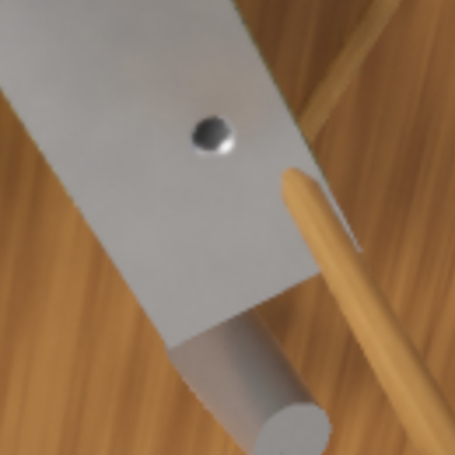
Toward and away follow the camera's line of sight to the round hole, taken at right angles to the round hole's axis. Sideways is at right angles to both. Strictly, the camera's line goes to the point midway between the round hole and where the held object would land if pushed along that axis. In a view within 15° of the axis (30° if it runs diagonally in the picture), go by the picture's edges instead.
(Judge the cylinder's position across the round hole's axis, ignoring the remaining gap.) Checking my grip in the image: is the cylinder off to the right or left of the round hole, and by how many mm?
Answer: Right, 6.3 mm
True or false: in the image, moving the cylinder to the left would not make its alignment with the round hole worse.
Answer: True
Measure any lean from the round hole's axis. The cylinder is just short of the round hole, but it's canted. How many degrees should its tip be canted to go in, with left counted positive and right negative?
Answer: +5°
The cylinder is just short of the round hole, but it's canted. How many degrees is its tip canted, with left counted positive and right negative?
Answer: -5°
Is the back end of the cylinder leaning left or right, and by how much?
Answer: Left, 5°
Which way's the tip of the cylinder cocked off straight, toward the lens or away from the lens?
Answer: Toward
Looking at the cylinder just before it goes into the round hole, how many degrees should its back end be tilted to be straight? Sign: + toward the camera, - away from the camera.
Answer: +6°
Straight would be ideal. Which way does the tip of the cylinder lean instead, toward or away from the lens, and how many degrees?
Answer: Toward the lens, 6°
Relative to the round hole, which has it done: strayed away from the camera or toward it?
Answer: away
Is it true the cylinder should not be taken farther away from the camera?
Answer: Yes
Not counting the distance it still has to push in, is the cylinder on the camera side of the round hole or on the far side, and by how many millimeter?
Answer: On the far side, 7.3 mm.
